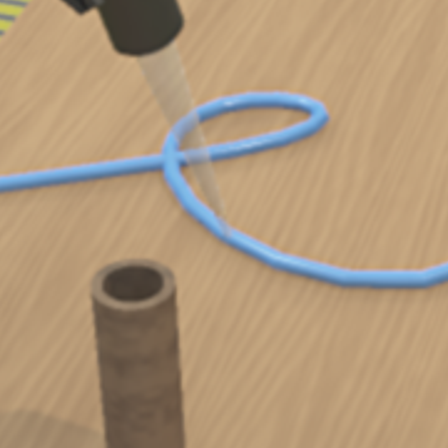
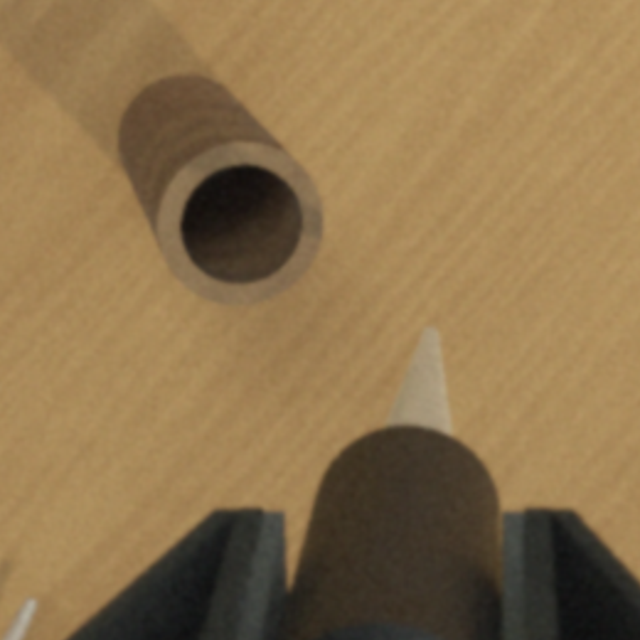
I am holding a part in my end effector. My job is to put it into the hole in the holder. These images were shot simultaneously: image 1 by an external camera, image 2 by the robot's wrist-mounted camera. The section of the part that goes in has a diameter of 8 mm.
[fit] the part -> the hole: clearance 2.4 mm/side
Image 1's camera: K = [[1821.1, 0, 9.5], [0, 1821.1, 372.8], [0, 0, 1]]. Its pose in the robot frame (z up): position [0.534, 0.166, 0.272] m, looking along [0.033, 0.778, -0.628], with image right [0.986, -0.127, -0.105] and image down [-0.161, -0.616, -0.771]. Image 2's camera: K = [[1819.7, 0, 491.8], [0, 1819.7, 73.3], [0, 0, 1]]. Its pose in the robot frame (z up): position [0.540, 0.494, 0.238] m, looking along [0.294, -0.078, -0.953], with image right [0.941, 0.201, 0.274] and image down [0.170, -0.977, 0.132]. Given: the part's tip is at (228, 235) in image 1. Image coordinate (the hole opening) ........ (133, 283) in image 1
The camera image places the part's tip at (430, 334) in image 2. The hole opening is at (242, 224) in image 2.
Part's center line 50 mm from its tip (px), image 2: (407, 515)
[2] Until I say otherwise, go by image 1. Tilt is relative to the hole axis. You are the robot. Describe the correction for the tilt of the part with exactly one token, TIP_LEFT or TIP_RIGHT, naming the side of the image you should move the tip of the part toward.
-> TIP_LEFT
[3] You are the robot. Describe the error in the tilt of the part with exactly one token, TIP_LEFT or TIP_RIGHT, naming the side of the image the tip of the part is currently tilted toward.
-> TIP_RIGHT
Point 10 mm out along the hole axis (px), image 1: (129, 243)
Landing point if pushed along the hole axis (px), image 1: (230, 285)
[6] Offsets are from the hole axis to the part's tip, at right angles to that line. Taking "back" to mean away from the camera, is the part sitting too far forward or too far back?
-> too far forward
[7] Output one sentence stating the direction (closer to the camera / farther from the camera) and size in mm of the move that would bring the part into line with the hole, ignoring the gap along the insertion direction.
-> Move it 2.7 mm farther from the camera.
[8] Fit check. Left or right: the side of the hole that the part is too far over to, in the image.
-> Right
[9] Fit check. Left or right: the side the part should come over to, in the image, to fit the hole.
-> Left
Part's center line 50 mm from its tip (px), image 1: (147, 31)
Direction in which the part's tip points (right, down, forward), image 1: [0.36, 0.67, 0.65]
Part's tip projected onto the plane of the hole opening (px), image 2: (402, 303)
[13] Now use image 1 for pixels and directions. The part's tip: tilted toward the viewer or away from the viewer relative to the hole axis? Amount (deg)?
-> Away, 5 degrees
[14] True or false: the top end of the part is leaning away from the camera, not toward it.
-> False
